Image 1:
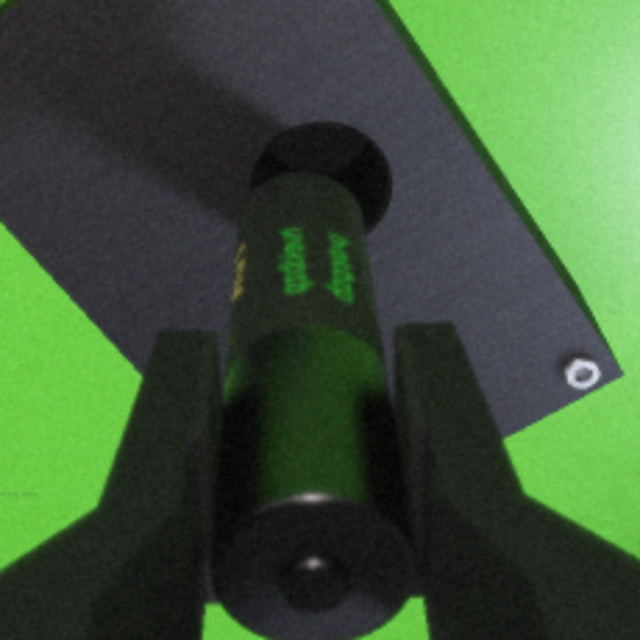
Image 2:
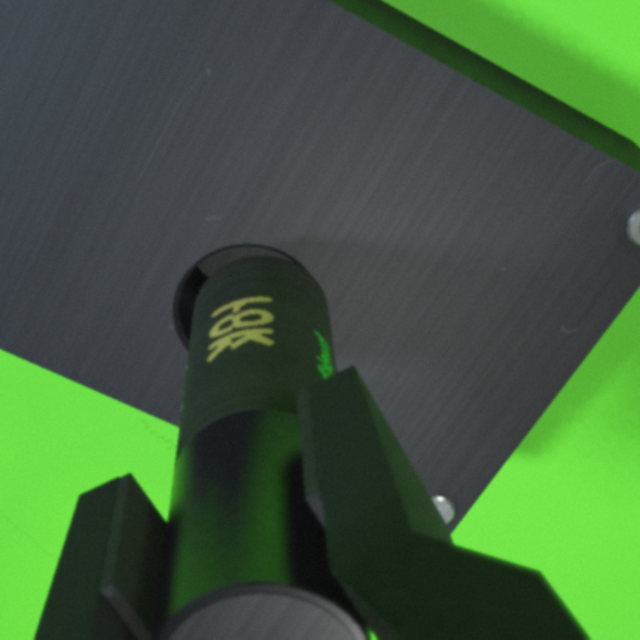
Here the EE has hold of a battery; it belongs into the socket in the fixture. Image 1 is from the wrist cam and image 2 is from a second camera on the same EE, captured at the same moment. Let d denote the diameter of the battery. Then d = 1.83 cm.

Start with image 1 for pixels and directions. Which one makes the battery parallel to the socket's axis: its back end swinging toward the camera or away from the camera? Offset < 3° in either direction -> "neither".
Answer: neither

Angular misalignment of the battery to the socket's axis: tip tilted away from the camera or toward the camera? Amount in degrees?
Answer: 1° toward

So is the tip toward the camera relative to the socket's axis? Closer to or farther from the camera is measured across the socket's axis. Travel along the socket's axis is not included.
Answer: no

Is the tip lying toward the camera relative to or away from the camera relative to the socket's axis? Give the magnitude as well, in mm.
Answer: 2 mm away

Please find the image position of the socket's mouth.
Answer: (321, 187)

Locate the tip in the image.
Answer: (300, 227)

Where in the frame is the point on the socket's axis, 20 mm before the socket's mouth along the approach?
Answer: (326, 249)

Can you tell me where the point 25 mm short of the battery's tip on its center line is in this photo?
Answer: (304, 323)

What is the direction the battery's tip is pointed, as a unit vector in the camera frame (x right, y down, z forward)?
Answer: [-0.02, -0.45, 0.89]

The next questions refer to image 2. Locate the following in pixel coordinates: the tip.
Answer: (261, 316)

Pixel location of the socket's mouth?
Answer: (247, 312)

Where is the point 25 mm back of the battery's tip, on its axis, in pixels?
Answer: (261, 413)

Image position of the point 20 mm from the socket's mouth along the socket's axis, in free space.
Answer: (248, 384)

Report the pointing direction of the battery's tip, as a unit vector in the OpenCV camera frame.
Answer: [0.00, -0.42, 0.91]

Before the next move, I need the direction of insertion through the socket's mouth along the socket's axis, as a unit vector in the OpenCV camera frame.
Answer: [-0.02, -0.43, 0.90]

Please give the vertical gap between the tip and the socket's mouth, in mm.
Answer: 9

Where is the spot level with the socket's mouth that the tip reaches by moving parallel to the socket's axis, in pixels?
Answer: (260, 288)

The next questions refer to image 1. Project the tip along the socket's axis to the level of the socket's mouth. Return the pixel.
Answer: (299, 202)
